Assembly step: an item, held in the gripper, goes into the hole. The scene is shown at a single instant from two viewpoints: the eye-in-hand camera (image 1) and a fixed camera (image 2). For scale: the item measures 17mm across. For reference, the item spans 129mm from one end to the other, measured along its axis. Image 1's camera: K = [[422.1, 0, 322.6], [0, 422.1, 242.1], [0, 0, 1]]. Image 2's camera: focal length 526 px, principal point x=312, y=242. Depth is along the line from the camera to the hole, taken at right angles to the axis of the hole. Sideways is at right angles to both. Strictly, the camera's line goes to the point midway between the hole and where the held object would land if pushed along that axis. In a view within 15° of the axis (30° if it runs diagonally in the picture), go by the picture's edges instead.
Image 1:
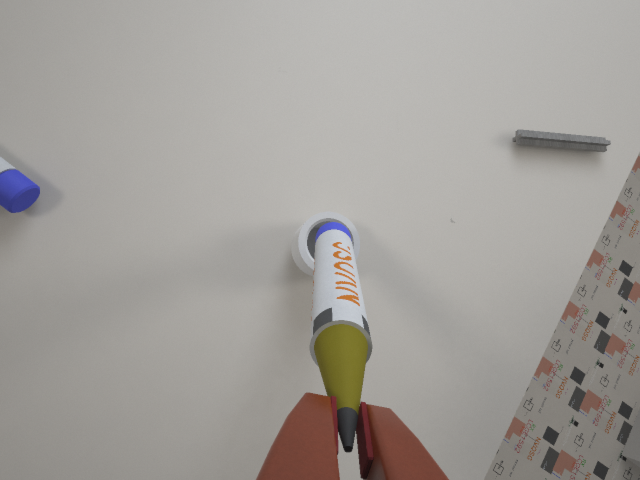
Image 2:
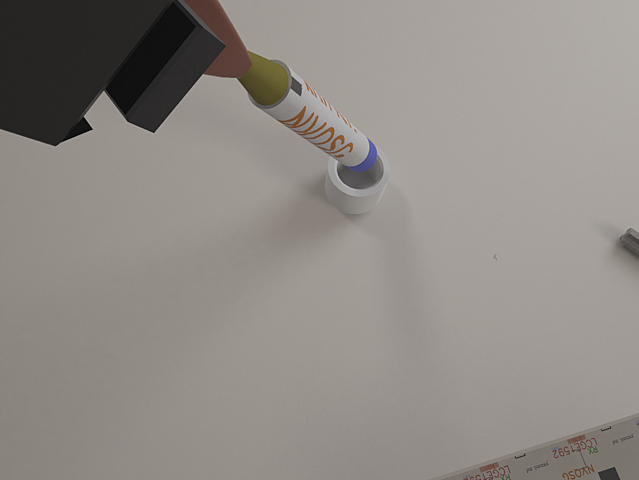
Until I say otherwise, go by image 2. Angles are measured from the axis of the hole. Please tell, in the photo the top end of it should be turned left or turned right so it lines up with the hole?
right
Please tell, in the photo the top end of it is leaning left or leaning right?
left
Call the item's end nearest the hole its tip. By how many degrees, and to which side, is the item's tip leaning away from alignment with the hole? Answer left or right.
22 degrees, right
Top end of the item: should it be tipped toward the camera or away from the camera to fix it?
away
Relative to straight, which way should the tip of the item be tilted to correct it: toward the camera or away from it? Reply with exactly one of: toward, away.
toward
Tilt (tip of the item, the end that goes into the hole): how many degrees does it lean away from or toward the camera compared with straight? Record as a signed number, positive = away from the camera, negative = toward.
20°
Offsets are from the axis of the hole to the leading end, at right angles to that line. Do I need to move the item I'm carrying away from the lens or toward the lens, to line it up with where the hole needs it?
I need to move it toward the lens.
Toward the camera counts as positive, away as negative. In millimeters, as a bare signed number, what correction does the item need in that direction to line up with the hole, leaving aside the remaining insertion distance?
1.1
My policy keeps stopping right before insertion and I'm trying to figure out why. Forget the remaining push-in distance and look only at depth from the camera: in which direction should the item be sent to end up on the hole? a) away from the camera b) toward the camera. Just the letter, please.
b
